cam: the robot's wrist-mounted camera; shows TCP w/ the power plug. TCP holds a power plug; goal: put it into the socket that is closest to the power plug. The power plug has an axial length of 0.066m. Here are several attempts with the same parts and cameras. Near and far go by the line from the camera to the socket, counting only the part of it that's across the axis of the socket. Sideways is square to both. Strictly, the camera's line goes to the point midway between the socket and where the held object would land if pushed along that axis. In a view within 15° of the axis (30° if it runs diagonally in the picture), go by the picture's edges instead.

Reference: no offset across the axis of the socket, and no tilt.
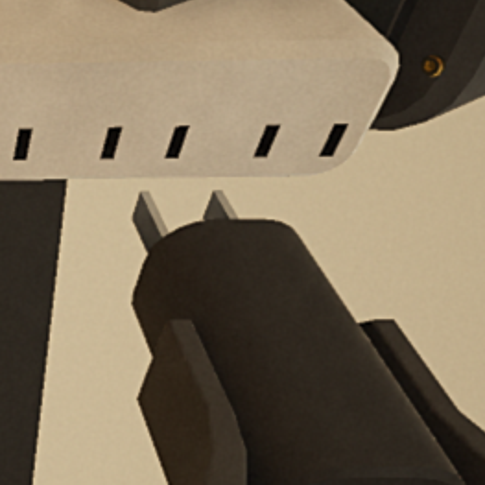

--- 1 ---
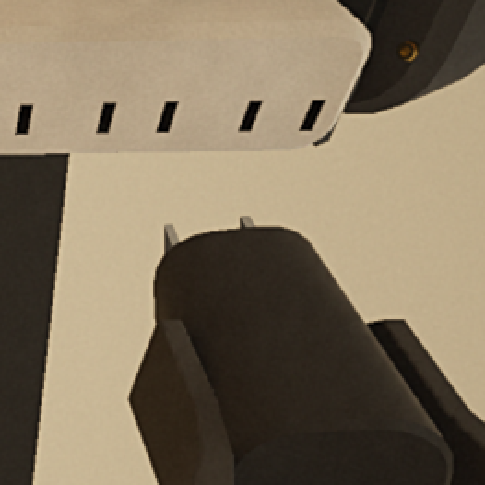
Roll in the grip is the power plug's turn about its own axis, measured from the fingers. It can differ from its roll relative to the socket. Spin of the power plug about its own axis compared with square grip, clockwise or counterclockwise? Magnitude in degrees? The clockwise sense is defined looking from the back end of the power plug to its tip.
counterclockwise, 12°
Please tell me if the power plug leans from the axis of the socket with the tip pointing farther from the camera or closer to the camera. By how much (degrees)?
farther, 13°
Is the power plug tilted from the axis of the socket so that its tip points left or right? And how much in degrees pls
right, 2°
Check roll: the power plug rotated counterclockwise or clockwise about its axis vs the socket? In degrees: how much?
counterclockwise, 13°
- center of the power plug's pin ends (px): (205, 234)
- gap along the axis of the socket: 35 mm

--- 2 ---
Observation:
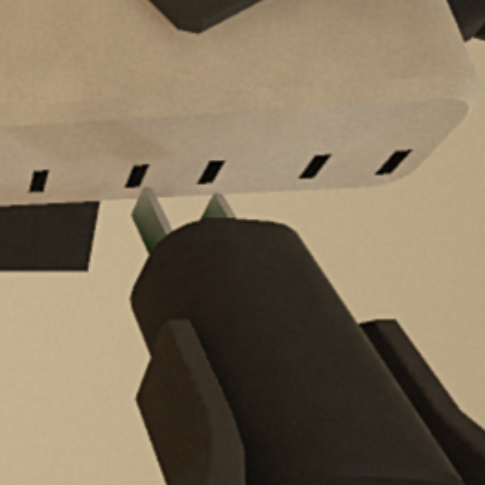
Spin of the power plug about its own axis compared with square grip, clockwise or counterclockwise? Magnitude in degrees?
clockwise, 6°
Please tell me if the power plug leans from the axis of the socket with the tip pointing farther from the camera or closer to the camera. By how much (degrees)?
farther, 19°
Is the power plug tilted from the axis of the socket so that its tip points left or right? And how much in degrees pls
left, 10°
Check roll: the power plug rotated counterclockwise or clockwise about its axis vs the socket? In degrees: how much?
clockwise, 12°
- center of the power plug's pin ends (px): (175, 203)
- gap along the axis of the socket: 5 mm

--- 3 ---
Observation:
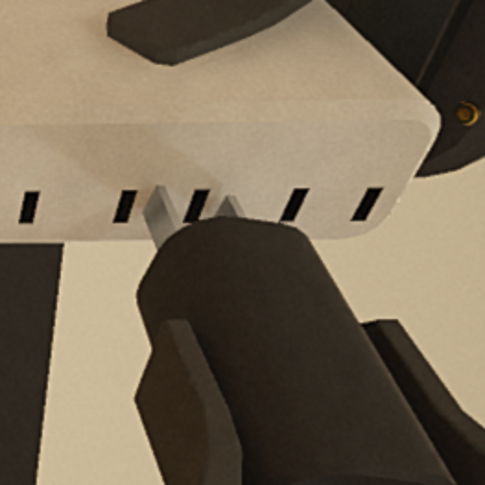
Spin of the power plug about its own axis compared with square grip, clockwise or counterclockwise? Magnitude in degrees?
clockwise, 9°
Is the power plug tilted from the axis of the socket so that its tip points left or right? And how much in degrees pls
right, 2°
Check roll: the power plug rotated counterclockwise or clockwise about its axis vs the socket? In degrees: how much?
clockwise, 9°
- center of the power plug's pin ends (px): (187, 202)
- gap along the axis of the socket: 0 mm

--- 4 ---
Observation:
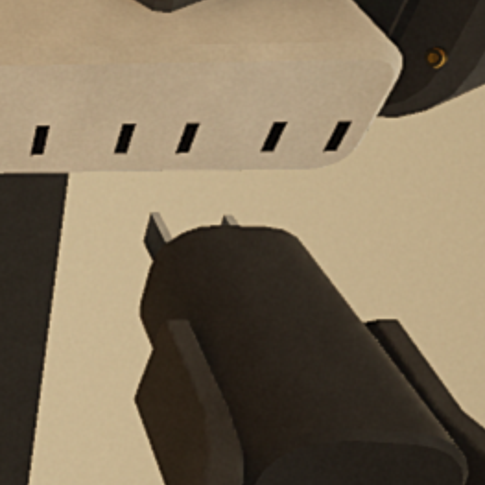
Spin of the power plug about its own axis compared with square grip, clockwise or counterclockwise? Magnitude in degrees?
0°
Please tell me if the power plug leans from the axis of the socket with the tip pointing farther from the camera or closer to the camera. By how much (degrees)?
farther, 11°
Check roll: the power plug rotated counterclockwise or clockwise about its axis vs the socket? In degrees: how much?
0°
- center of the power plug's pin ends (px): (186, 227)
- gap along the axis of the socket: 27 mm

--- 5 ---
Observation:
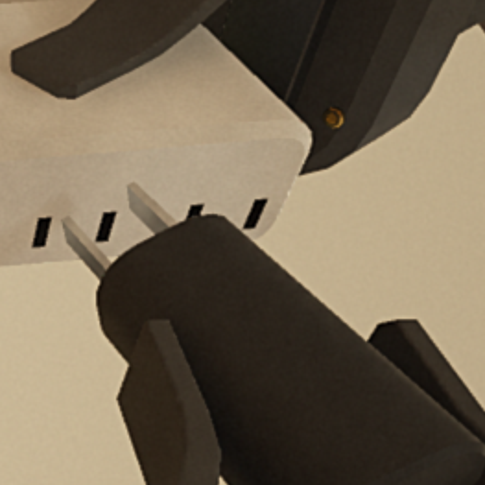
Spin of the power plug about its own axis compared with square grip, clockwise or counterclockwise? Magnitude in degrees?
counterclockwise, 21°
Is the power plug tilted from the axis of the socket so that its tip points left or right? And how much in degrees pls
left, 9°
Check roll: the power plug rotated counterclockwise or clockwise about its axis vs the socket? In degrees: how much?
counterclockwise, 21°
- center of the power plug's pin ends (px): (98, 211)
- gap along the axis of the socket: 7 mm

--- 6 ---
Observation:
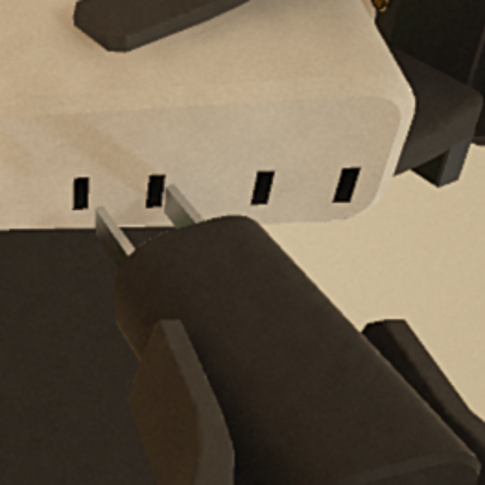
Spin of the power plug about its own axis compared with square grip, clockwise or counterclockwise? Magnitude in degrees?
counterclockwise, 14°
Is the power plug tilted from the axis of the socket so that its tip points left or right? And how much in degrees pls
left, 20°
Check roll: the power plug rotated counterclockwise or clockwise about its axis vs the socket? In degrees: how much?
counterclockwise, 4°
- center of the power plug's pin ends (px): (133, 208)
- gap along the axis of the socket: 3 mm

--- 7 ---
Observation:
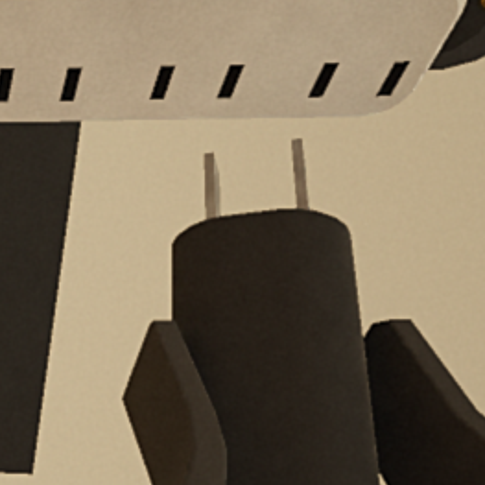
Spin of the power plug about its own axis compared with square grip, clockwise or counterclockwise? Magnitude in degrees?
counterclockwise, 30°
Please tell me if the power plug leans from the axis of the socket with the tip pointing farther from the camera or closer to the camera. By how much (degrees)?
closer, 5°
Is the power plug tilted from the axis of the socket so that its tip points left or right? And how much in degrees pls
right, 18°
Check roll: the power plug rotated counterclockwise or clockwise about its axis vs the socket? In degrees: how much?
counterclockwise, 28°
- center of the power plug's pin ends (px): (253, 155)
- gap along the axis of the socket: 26 mm
